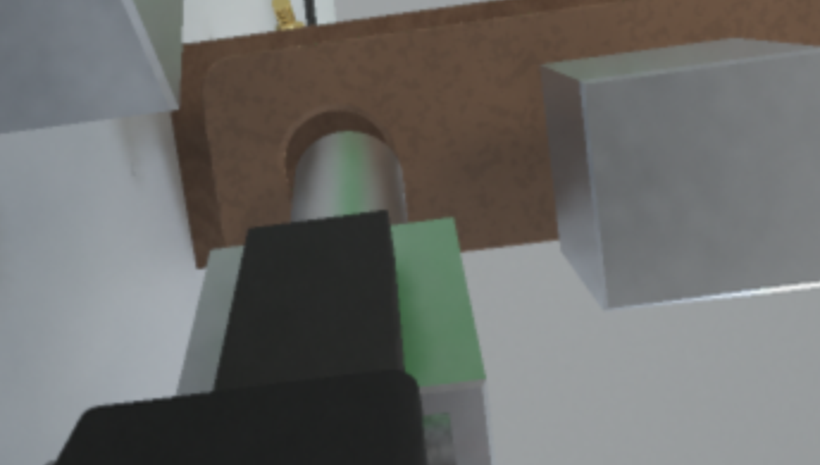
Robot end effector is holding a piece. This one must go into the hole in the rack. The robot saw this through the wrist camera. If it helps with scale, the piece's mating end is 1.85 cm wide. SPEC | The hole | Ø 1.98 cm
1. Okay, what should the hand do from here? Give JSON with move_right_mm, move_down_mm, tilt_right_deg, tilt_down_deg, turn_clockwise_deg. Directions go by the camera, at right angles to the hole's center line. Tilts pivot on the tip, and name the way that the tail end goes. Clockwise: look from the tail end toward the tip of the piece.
{"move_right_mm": -2.4, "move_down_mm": 0.0, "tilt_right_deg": -2, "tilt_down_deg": -17, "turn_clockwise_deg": 0}

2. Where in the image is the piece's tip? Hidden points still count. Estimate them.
(348, 175)

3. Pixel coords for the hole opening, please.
(337, 164)

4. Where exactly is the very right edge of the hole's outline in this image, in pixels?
(391, 164)

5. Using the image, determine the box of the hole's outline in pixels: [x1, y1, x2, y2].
[283, 111, 391, 217]

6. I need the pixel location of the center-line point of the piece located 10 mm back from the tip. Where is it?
(348, 203)

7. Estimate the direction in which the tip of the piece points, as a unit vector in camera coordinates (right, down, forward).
[0.00, -0.43, 0.91]

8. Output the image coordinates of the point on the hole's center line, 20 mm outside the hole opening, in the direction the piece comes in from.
(331, 185)

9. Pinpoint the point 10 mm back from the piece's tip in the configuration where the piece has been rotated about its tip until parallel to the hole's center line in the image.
(346, 186)

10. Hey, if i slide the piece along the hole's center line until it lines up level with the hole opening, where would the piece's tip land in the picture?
(350, 164)

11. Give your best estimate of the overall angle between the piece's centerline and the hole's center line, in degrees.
17°
